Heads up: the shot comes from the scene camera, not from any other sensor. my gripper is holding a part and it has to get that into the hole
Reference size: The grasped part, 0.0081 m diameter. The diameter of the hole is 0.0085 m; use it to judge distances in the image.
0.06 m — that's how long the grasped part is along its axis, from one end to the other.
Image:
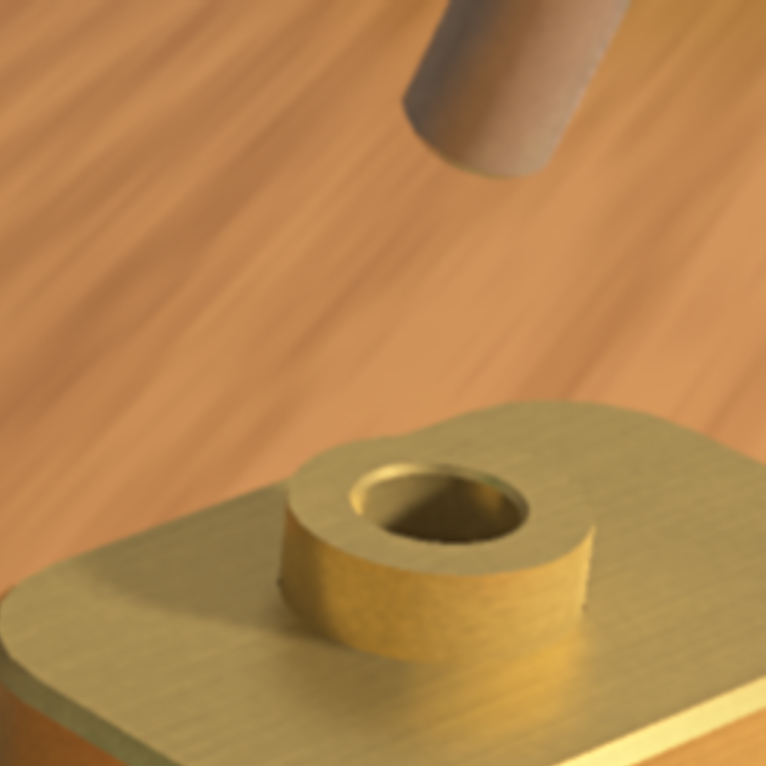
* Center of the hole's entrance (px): (440, 503)
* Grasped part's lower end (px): (469, 140)
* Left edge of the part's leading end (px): (411, 119)
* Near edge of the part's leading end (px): (463, 171)
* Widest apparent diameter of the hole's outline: 163 px
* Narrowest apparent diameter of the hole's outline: 73 px
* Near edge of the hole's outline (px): (435, 540)
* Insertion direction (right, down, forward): [-0.02, 0.86, 0.51]
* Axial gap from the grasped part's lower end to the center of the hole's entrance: 19.9 mm
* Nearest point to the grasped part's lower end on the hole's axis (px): (480, 155)
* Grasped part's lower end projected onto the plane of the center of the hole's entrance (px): (429, 487)
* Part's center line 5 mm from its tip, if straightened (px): (480, 48)

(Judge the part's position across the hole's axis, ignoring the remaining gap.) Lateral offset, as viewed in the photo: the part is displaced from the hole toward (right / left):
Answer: Left

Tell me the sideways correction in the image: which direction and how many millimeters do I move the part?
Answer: Right, 0.6 mm

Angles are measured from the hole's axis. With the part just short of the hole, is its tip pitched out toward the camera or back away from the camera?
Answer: Back away from the camera

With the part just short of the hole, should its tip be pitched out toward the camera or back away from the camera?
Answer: Out toward the camera

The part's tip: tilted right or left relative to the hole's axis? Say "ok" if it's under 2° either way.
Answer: Left

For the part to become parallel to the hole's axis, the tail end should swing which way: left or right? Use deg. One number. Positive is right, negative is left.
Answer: -17

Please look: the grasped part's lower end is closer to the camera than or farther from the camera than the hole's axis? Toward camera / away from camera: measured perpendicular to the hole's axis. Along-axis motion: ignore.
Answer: Farther

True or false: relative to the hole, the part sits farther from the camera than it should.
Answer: True
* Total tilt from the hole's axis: 19°
